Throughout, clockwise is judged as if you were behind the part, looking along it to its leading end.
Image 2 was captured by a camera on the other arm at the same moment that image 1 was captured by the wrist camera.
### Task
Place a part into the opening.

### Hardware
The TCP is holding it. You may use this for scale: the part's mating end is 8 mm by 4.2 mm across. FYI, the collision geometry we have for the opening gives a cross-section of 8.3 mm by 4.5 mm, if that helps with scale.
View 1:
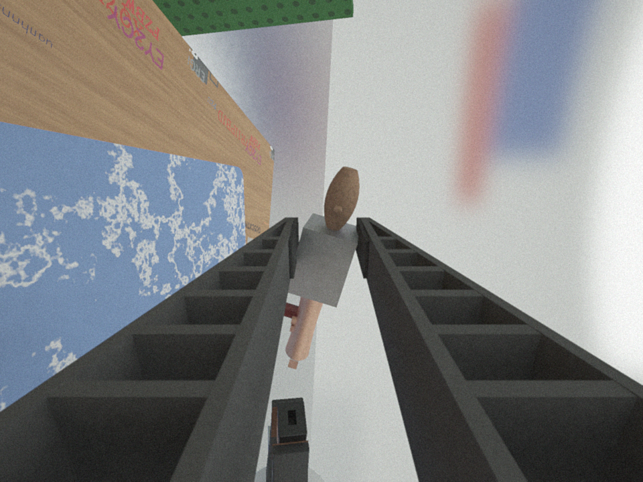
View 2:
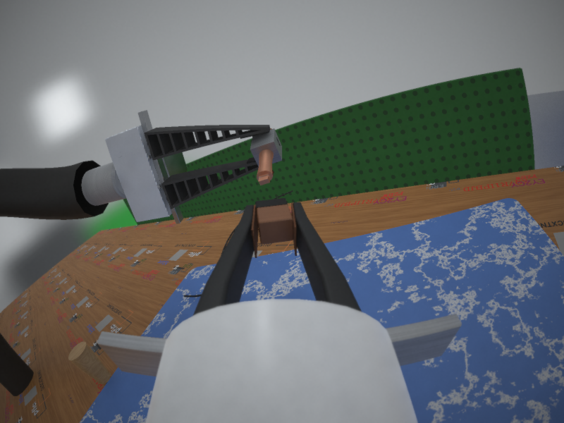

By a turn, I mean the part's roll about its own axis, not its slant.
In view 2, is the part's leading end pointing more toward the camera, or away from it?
toward
